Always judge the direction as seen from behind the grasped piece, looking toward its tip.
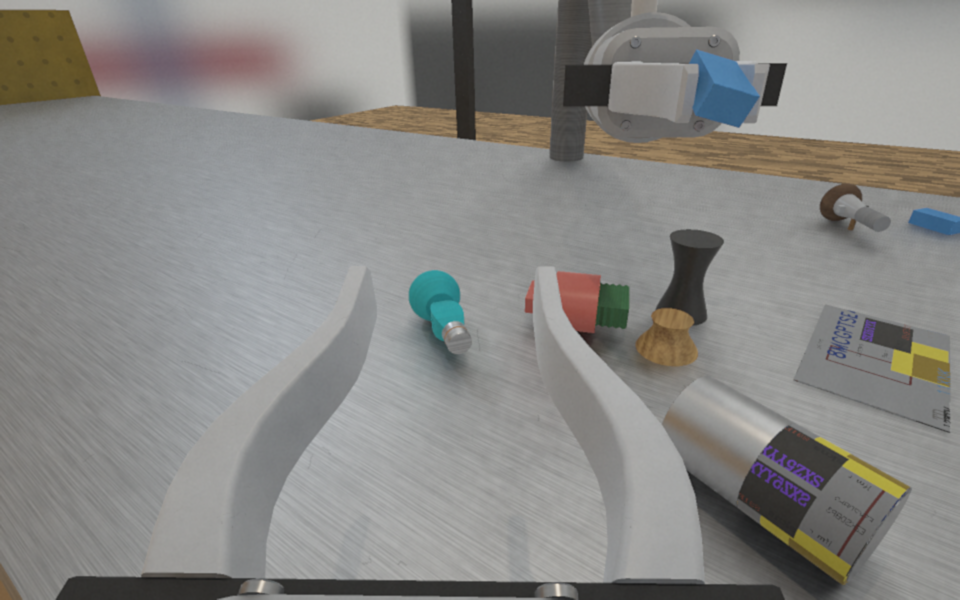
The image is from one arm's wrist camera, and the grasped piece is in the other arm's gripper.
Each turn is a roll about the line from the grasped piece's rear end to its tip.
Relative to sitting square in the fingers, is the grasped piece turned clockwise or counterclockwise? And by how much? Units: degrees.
16° counterclockwise
